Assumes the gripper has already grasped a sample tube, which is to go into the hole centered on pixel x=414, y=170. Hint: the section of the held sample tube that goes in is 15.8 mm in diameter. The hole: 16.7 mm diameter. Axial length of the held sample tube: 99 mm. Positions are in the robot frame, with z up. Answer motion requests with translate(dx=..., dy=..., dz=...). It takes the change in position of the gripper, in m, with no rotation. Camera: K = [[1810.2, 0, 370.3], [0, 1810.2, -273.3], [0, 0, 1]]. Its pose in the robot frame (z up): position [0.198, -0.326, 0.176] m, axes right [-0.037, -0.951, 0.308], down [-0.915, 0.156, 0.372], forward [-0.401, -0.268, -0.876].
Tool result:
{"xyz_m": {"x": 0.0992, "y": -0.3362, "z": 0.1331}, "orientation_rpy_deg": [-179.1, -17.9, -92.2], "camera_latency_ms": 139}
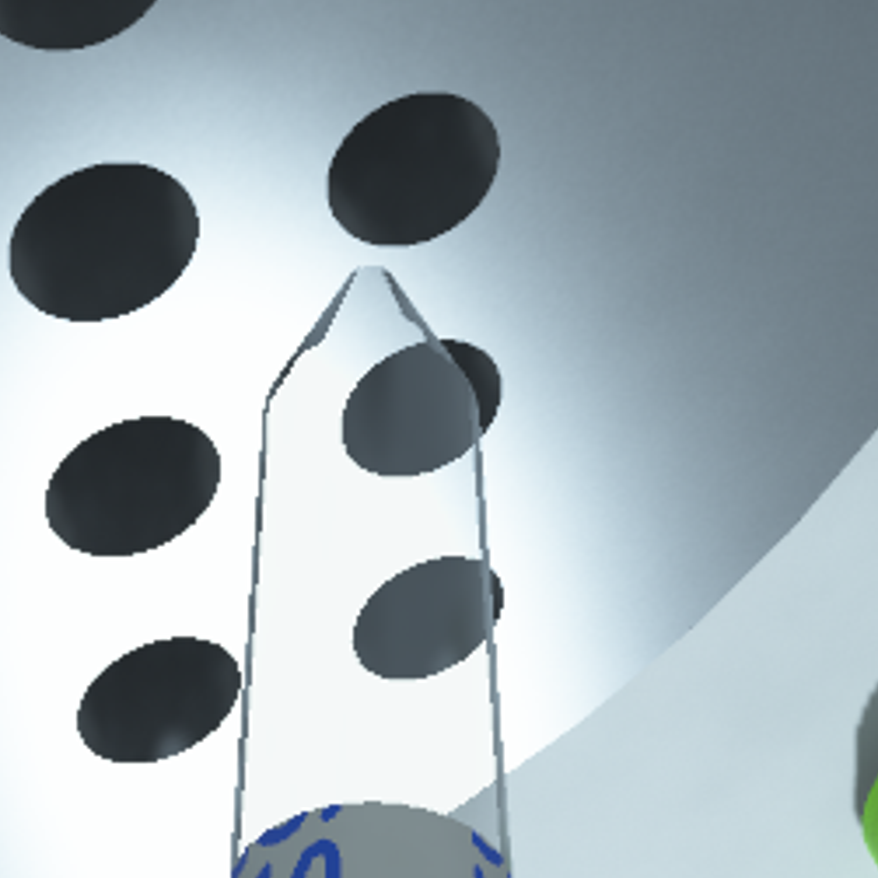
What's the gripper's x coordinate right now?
0.0992 m
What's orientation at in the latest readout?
[-179.1, -17.9, -92.2]
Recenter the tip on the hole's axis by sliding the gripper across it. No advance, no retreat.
translate(dx=-0.0040, dy=-0.0096, dz=0.0000)
